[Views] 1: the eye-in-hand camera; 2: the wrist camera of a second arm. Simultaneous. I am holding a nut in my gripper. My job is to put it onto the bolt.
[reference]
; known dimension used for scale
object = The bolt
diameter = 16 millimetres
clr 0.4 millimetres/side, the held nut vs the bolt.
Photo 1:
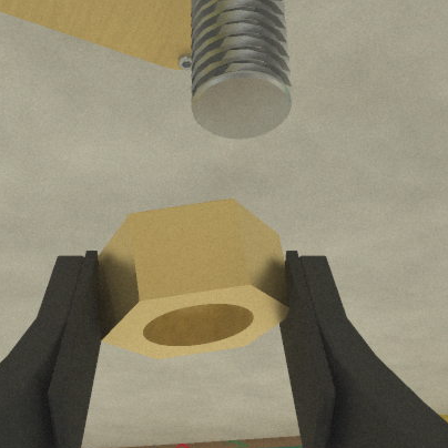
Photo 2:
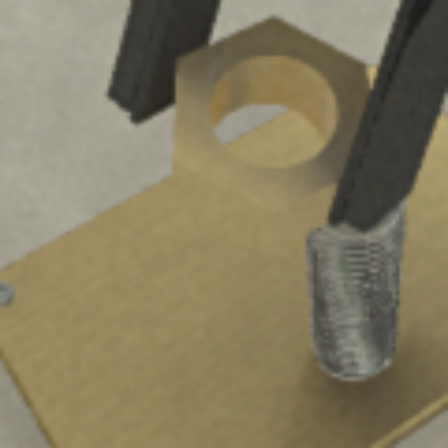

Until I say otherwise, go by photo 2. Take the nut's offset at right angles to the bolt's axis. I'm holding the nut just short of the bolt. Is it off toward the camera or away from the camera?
It's off toward the camera.
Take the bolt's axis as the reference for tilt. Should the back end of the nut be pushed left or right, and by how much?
Left, 7°
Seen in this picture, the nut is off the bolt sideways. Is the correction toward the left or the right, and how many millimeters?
Toward the right, 12.8 mm
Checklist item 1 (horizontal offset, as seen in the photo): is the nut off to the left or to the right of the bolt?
Left
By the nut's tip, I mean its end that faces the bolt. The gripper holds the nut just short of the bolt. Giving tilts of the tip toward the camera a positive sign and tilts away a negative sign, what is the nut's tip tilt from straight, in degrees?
-4°
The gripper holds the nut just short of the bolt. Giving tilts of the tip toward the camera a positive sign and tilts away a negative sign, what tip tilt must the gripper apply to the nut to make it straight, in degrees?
+4°
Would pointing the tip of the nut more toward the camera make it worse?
No
